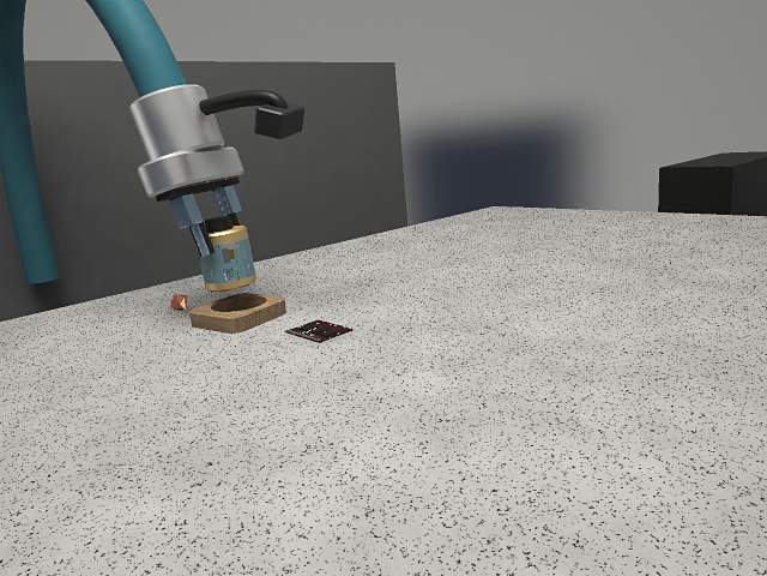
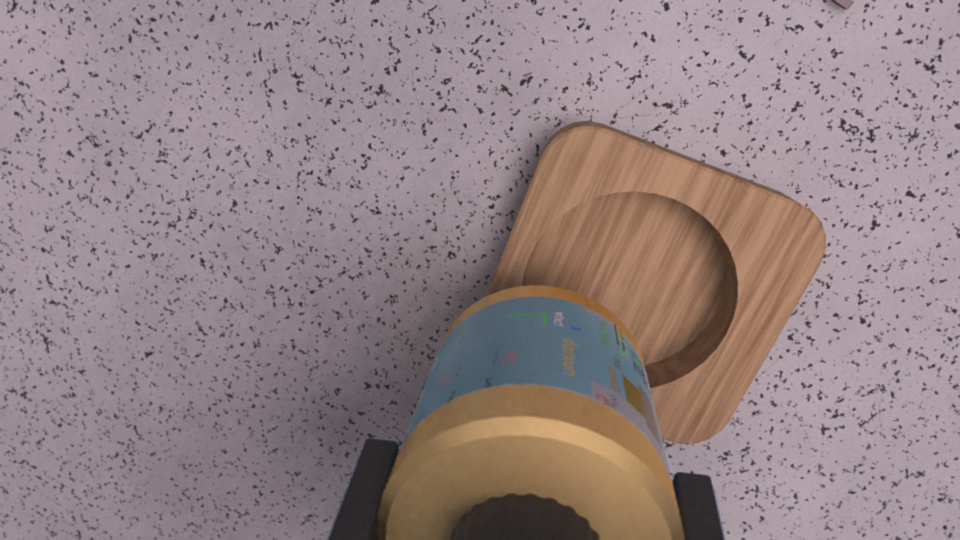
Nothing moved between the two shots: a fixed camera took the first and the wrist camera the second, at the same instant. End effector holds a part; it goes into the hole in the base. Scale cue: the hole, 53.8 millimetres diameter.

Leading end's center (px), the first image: (231,285)
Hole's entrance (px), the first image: (239,303)
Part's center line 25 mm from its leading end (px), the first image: (226,261)
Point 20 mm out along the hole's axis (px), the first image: (236,283)
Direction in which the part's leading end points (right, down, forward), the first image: [0.14, 0.96, 0.24]
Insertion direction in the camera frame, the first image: [0.09, 0.96, 0.25]
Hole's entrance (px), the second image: (627,296)
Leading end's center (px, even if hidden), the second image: (538,377)
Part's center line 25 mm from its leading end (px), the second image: (534,438)
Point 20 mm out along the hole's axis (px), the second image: (635,327)
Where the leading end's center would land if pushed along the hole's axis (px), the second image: (540,354)
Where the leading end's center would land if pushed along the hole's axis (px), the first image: (233,297)

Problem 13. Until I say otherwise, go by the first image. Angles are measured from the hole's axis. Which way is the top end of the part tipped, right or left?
It's tipped left.

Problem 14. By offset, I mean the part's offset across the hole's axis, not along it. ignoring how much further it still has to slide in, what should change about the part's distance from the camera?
make it closer

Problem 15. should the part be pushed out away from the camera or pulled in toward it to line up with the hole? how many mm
pulled in toward the camera, 27 mm

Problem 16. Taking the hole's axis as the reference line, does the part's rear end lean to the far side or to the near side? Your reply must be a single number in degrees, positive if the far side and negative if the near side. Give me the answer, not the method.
1

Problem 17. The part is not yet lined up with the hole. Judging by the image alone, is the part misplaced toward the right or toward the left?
Toward the left

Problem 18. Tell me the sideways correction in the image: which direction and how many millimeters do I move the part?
Right, 4 mm

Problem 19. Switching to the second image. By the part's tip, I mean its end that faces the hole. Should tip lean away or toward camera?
away

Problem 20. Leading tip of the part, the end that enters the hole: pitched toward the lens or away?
Toward the lens

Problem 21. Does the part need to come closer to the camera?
Yes.
